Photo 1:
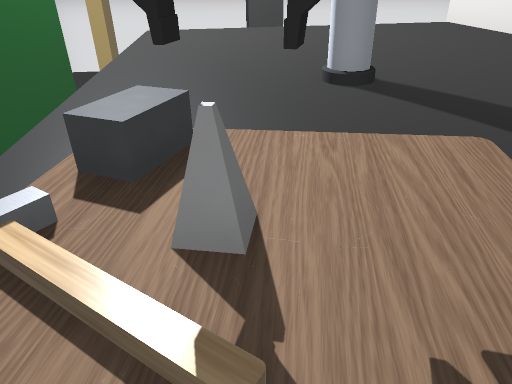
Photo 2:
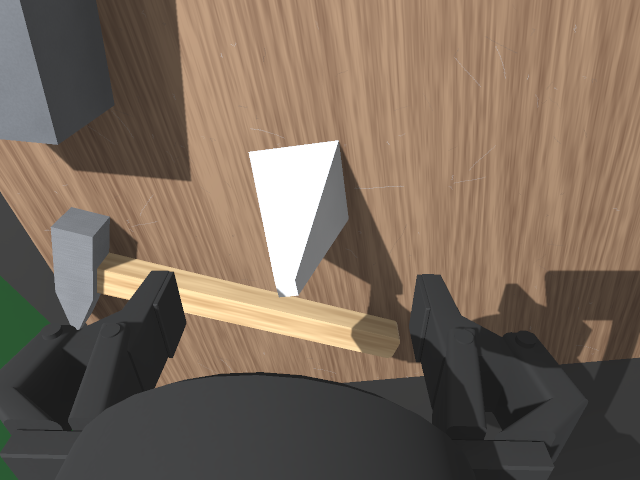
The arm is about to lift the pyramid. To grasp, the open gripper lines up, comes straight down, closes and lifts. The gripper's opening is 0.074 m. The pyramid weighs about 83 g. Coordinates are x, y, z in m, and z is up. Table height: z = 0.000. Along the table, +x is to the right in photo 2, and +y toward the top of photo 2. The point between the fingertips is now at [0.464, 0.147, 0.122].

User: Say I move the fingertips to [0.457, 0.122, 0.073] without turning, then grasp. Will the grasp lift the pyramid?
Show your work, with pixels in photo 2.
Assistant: Open fingertips: [208, 266] and [373, 268]
Their height above the table: 0.073 m
Way in: clear.
The fingers overlap it by 0.018 m from their tips.
Width at the pads: 0.018 m
Once gripped, the pads press on it about 15° from head-on.
Weight: about 83 g
Center of mass: [297, 210], 0.000 m horizontally from the middle of where it's gripped
The pads can hold that.
Answer: Yes.
